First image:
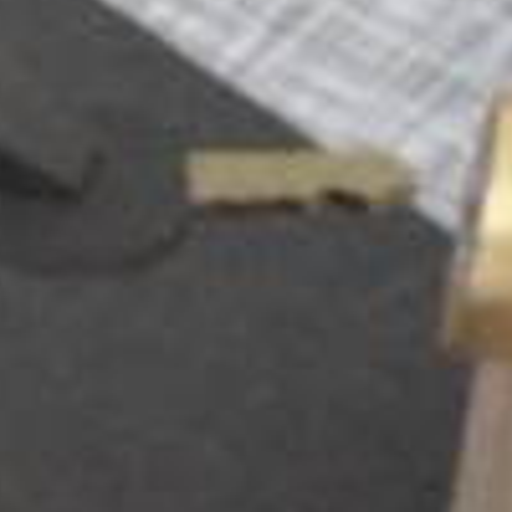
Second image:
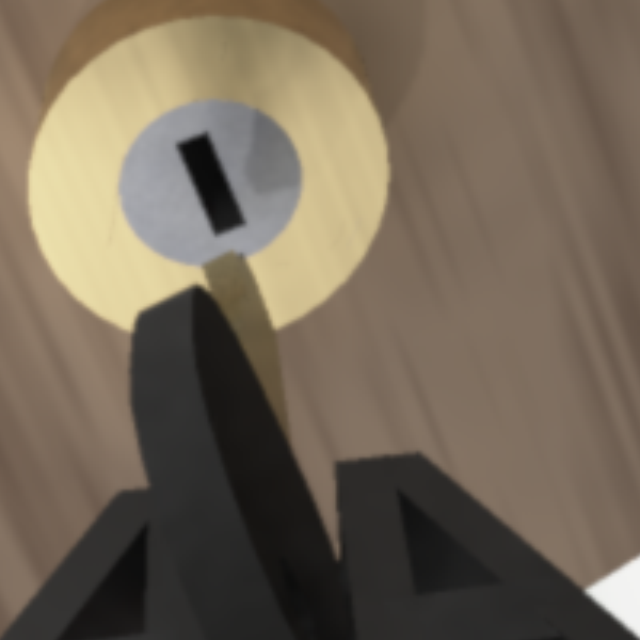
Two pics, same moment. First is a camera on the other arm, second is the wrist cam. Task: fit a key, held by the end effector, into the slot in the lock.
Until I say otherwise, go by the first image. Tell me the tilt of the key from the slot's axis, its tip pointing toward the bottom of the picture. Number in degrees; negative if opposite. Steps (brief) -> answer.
Tip at (415, 184)
30 mm back along its center line: (136, 190)
If it were straight, that would be at (140, 140)
The difference has a component of 50.2 px toward the bottom of the picture
At about 9.32 px/mm, that's 50.2 / 9.32 = 5.4 mm
Its tail end leans asin(5.4 / 30) = 10° that way, so its tip points toward the top of the picture
Final answer: -10

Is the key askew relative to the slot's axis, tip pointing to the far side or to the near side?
far side

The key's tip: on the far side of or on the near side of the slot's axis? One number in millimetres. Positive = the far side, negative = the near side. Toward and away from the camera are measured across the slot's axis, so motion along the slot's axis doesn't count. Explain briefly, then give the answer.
The first image: tip at (415, 184), slot at (470, 222)
The second image: tip at (235, 274), slot at (211, 184)
Let g be the gap along the axis, d the offset away from the first image's camera, and s the offset downward in the first image
s ≈ -3.1 mm
In the first image it looks 6.4 mm out along the axis: 1.0 g + 0.1 d = 6.4
In the second image it looks 1.5 mm across the axis (right is positive): 0.88 d + 0.47 s = 1.5
Solving: g = 6.1 mm, d = 3.4 mm
Final answer: +3.4

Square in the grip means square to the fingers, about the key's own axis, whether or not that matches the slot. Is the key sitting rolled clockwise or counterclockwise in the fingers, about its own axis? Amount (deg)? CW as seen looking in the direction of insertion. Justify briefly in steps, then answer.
Across its tip, its midline runs from (414, 193) to (417, 175)
Square in the fingers, that would run from (413, 190) to (417, 178)
So it's rolled about 20° counterclockwise
Final answer: 20° counterclockwise

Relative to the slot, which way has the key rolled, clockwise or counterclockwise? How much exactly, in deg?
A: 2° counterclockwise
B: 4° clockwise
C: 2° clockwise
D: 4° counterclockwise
D

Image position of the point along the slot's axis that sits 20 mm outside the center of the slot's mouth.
(283, 192)

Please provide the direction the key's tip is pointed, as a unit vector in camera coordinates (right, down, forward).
[1.00, -0.01, -0.07]

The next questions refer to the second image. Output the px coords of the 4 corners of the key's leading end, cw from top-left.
(213, 267), (243, 252), (257, 282), (227, 297)

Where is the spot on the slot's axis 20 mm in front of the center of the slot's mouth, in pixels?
(217, 336)

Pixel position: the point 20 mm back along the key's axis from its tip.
(245, 393)

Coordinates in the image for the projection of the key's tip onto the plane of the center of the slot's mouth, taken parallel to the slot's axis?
(232, 231)

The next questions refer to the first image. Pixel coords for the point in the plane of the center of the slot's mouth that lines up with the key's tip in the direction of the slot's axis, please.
(473, 193)
